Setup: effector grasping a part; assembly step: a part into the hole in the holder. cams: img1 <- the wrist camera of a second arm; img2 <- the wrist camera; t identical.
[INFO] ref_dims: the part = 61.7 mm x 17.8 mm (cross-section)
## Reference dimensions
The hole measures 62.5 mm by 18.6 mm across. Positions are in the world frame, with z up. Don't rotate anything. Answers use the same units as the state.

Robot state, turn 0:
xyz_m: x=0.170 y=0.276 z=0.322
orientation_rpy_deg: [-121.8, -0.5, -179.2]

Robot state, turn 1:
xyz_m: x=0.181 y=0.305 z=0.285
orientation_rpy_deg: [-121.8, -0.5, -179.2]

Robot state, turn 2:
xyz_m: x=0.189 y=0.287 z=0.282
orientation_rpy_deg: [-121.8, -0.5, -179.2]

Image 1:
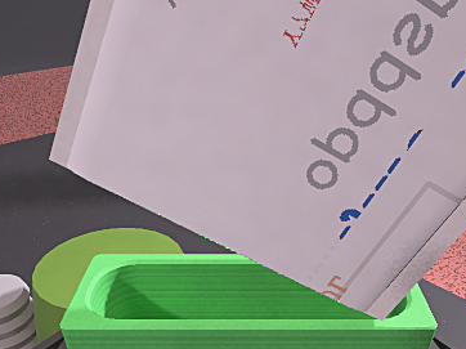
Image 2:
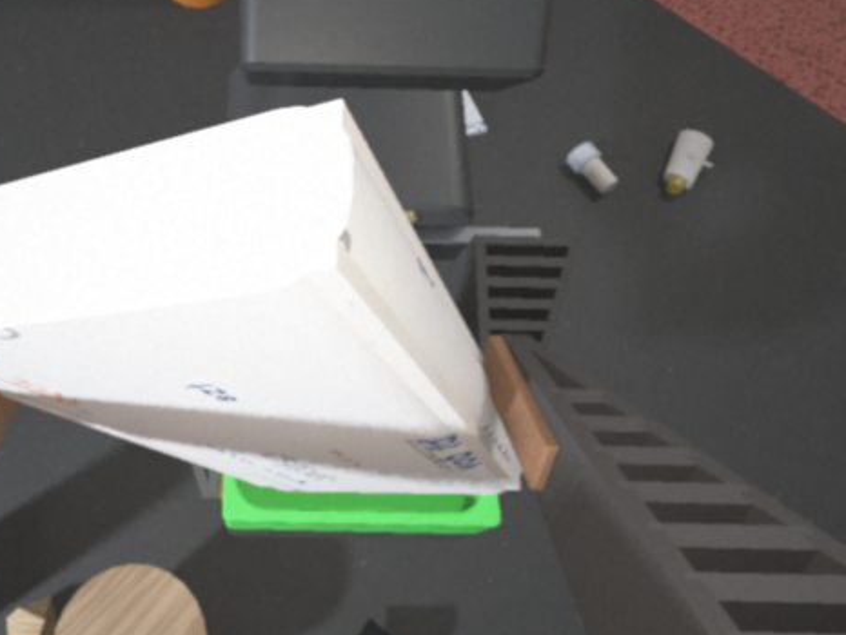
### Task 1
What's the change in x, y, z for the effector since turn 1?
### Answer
x=0.008 y=-0.018 z=-0.003
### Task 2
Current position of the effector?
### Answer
x=0.189 y=0.287 z=0.282
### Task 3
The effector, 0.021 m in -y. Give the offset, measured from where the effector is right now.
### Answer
x=0.000 y=-0.021 z=0.000
